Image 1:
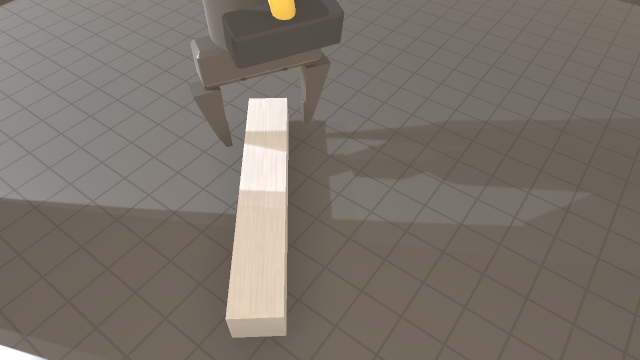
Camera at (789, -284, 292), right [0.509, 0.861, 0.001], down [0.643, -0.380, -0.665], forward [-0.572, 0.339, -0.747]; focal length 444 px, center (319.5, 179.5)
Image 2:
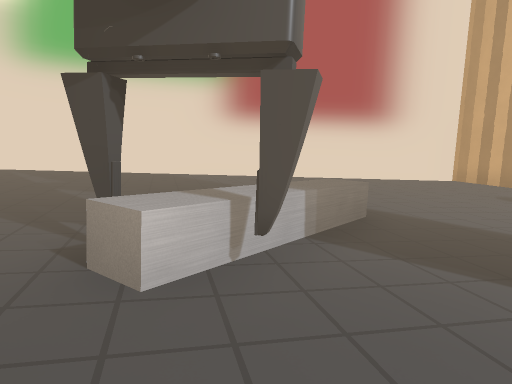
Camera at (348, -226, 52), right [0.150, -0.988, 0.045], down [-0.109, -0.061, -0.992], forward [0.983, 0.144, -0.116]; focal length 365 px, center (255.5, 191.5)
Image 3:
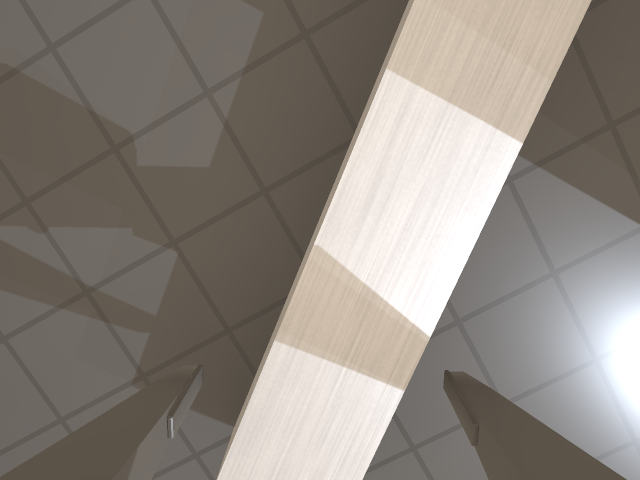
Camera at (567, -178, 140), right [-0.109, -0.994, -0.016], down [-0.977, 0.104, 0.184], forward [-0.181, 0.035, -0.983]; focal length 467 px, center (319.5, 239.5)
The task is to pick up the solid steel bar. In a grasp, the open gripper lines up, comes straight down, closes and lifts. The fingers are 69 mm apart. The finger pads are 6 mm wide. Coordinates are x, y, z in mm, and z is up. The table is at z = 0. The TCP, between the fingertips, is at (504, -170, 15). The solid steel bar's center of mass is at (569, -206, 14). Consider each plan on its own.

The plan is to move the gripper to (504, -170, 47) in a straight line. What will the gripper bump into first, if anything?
Nothing

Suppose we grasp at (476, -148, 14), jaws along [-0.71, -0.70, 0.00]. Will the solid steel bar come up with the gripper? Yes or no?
No

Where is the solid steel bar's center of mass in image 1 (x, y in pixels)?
(264, 196)
